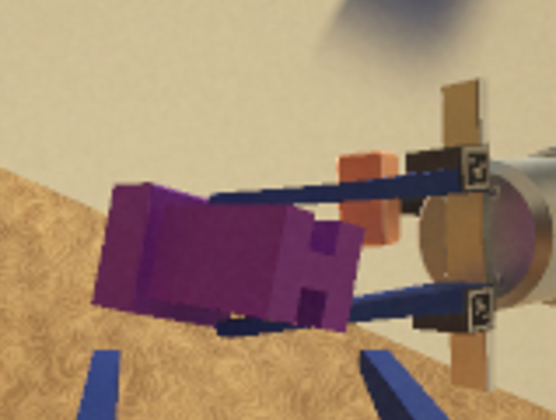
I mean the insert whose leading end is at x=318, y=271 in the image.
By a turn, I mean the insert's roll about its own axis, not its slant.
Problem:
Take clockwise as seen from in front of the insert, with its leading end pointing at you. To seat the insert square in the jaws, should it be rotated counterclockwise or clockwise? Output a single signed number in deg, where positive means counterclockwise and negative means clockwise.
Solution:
16
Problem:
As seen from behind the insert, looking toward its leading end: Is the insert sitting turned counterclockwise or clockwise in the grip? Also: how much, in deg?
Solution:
16 deg counterclockwise
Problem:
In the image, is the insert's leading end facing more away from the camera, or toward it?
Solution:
toward
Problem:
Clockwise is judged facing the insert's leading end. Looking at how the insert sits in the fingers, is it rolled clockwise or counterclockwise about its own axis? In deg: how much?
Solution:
16 deg clockwise
